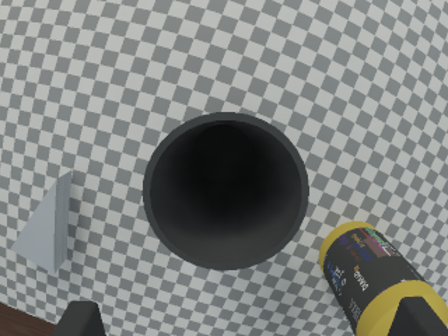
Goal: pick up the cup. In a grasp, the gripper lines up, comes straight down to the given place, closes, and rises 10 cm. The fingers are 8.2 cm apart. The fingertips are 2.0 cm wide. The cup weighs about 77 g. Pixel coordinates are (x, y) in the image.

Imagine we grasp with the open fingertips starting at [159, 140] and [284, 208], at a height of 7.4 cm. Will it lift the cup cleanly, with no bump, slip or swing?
Yes.
